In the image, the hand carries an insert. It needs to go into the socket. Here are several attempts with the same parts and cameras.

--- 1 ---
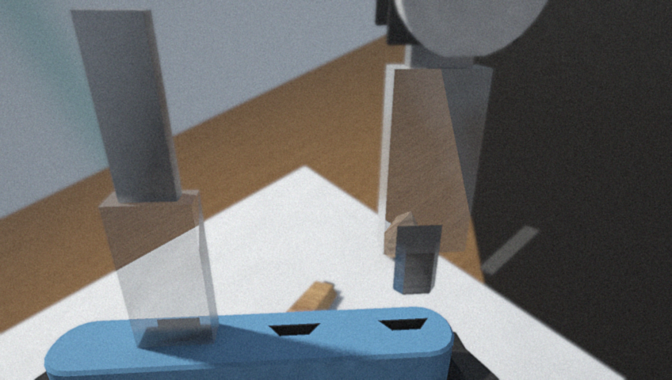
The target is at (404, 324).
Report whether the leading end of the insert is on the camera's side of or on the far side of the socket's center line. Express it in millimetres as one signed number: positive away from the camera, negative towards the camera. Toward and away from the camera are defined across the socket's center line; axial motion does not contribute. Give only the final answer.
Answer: -3
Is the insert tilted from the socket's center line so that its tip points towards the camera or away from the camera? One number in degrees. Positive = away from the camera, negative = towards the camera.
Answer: -3
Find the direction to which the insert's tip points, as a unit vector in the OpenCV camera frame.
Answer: [-0.01, 0.92, 0.39]
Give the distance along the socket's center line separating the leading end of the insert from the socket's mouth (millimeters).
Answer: 10

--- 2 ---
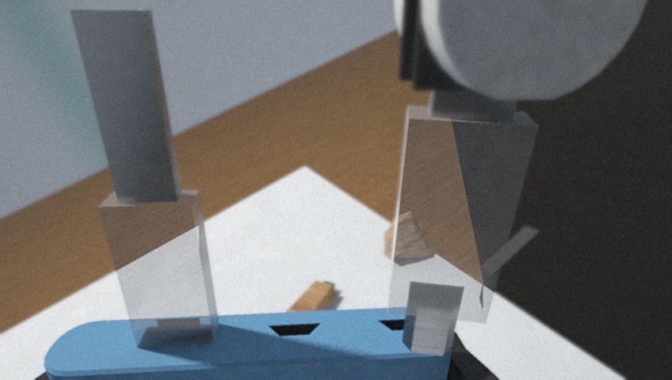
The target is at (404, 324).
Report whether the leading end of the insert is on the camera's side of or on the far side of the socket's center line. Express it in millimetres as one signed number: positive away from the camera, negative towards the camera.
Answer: -12
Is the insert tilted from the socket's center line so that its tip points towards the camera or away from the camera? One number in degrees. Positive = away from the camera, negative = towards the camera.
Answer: 2
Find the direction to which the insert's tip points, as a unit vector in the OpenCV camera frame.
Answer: [-0.02, 0.88, 0.47]
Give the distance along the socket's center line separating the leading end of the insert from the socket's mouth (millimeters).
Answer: 7

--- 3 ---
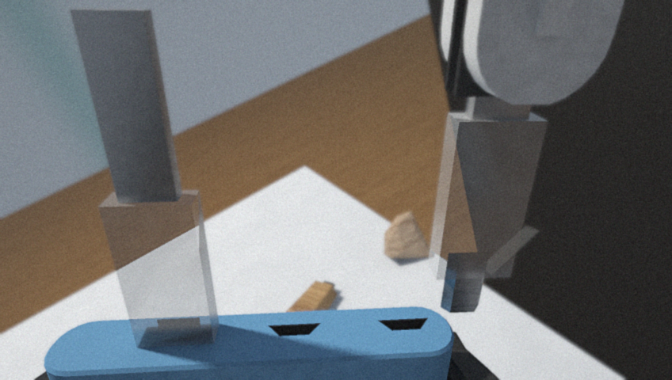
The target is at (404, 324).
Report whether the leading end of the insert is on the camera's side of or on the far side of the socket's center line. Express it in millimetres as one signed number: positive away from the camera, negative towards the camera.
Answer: 4
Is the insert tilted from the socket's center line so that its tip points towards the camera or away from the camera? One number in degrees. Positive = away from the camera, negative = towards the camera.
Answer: 0
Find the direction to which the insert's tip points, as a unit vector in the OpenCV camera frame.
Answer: [-0.01, 0.90, 0.43]
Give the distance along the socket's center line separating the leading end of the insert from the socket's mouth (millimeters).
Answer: 3

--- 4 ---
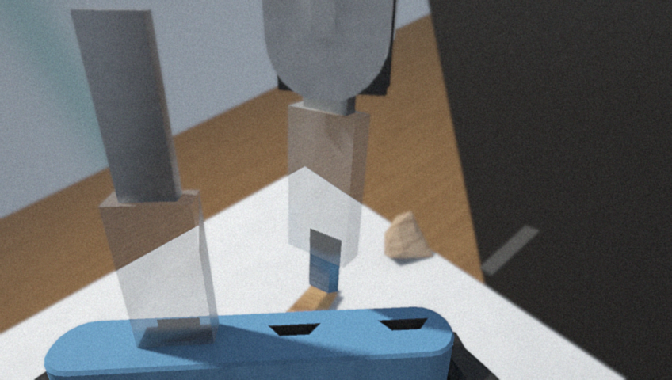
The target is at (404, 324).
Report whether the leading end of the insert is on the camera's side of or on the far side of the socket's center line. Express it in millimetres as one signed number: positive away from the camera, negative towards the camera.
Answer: 7
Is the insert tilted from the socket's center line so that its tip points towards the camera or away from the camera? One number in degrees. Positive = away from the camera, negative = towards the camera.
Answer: 0
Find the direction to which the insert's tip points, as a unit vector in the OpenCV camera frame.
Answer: [-0.05, 0.90, 0.43]
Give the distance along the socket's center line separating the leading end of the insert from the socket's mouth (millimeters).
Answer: 2

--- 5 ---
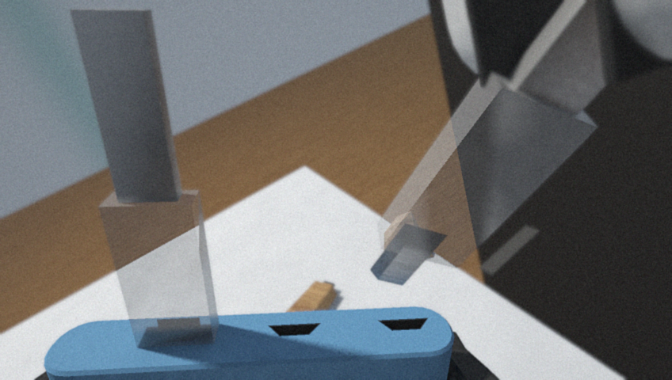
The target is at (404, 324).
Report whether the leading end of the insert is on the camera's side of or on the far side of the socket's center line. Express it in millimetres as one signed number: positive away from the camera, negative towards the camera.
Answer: -4
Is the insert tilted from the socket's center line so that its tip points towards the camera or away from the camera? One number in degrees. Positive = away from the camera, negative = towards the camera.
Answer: 11
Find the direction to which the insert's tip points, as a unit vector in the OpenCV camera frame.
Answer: [-0.38, 0.69, 0.62]
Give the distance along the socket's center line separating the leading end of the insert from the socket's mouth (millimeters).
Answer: 12

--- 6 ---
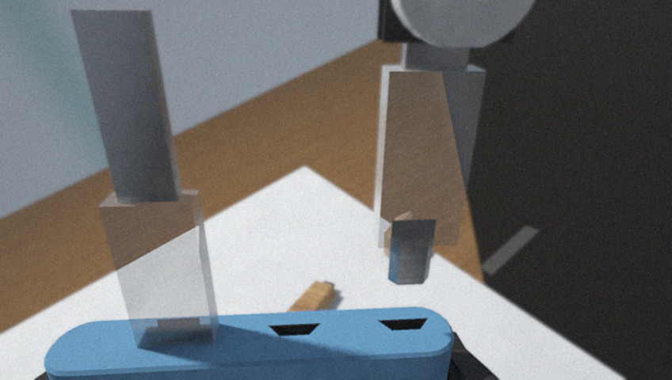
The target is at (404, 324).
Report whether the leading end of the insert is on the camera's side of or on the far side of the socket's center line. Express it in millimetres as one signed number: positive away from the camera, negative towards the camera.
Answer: 0
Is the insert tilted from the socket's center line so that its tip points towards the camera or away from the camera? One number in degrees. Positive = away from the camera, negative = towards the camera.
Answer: 0
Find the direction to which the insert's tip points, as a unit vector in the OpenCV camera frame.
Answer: [-0.01, 0.90, 0.44]
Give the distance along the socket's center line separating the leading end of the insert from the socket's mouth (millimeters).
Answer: 9

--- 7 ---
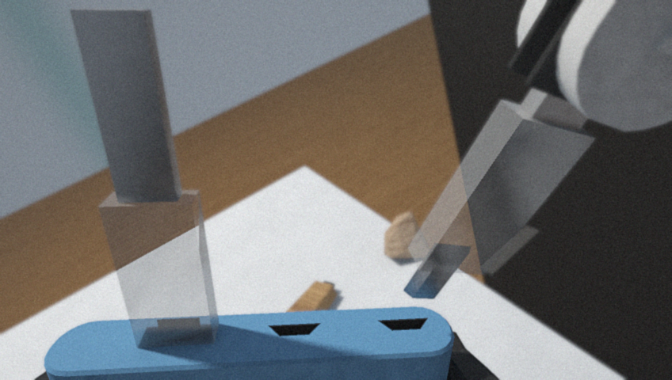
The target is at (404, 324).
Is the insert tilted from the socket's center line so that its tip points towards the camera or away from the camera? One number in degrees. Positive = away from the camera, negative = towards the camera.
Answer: 4
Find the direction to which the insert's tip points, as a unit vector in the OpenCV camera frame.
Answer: [-0.34, 0.77, 0.54]
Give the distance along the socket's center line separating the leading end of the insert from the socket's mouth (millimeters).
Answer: 7

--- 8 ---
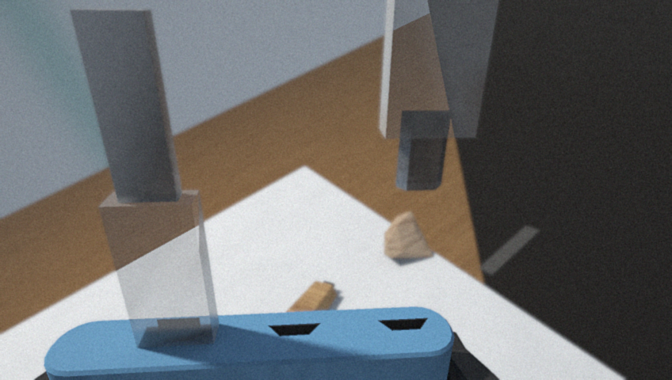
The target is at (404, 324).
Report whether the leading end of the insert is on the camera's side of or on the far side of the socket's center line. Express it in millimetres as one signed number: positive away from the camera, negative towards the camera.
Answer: 0
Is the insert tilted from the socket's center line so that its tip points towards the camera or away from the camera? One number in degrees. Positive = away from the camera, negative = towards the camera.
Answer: 0
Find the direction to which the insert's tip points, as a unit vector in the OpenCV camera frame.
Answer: [-0.01, 0.90, 0.43]
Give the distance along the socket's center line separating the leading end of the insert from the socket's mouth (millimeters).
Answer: 27
